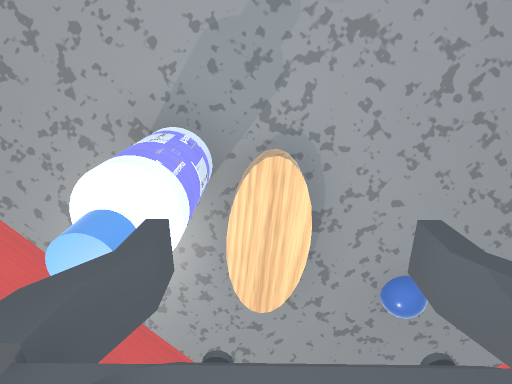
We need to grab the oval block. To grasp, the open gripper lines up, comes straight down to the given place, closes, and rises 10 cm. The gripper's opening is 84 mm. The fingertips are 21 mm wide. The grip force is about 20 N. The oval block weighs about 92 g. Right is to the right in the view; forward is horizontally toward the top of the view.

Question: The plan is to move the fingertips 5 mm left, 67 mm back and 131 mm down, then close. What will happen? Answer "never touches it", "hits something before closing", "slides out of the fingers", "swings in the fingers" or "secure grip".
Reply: secure grip

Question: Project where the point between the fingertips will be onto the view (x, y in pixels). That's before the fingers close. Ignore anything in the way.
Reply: [268, 235]
